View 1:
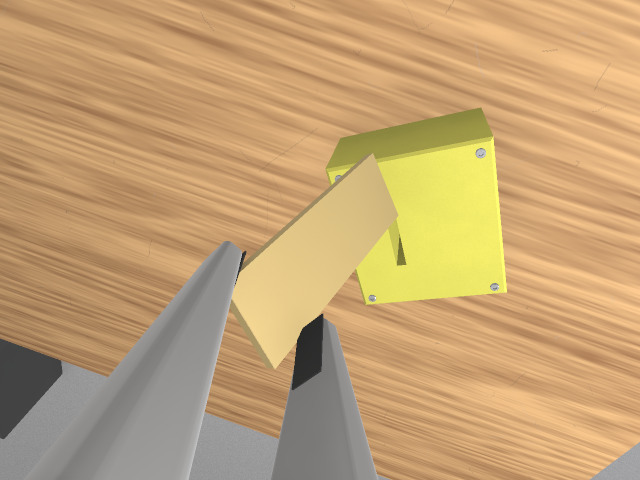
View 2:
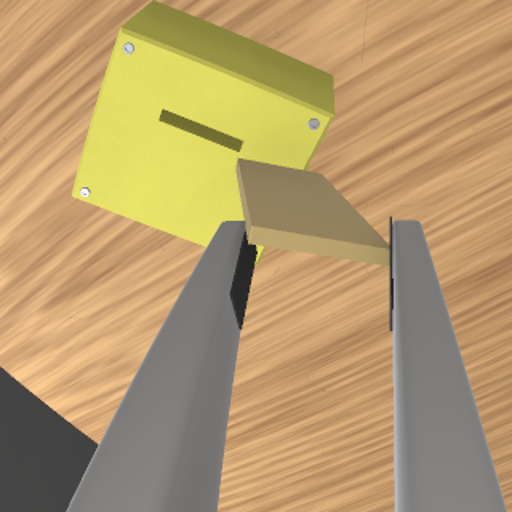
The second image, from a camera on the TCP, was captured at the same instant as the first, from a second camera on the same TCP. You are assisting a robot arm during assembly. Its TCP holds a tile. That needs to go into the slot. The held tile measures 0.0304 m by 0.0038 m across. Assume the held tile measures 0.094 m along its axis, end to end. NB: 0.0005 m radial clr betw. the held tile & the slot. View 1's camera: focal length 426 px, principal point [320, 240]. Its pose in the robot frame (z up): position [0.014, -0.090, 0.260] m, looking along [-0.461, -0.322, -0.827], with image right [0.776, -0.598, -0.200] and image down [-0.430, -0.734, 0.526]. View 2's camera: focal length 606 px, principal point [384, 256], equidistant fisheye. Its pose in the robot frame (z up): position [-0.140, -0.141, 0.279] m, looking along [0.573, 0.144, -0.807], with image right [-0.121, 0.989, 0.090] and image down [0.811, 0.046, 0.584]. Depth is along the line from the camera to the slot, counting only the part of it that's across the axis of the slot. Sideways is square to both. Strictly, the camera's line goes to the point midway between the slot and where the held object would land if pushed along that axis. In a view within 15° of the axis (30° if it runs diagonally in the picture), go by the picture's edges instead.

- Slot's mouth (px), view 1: [395, 238]
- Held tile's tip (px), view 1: [382, 185]
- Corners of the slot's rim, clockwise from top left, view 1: [383, 210], [394, 209], [406, 264], [396, 265]
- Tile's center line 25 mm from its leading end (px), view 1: [356, 213]
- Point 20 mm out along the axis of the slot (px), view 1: [393, 262]
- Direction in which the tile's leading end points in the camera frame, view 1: [0.52, -0.53, 0.68]
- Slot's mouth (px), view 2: [201, 130]
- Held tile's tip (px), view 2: [278, 170]
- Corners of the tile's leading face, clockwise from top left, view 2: [237, 157], [321, 173], [319, 183], [235, 168]
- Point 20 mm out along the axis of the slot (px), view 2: [190, 155]
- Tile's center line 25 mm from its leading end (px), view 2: [286, 184]
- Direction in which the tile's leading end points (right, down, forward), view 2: [-0.26, -0.30, 0.92]
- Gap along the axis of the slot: 6 mm
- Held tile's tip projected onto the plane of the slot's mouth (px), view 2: [279, 163]
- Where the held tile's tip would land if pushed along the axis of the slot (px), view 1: [383, 180]
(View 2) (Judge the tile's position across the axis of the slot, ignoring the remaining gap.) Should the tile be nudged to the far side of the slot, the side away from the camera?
No
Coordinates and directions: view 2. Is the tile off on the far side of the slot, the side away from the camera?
Yes
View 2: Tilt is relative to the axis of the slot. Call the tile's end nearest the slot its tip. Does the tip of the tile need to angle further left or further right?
Further right
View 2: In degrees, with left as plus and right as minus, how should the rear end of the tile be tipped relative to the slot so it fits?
+4°
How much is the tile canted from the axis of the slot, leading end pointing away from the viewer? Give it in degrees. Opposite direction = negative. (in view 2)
20
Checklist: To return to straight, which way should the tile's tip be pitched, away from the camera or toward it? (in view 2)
The tip should be pitched 20° toward the camera.
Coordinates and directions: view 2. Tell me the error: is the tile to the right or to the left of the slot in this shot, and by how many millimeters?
To the right, 30 millimeters
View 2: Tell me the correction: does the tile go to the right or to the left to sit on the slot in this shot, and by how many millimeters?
To the left, 30 millimeters
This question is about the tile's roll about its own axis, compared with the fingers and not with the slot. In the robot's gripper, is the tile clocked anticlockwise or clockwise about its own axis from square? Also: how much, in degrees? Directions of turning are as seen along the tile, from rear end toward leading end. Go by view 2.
14 degrees clockwise
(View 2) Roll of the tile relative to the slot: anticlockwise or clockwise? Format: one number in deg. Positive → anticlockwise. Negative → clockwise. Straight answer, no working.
11
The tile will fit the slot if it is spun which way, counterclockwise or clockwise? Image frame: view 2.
clockwise
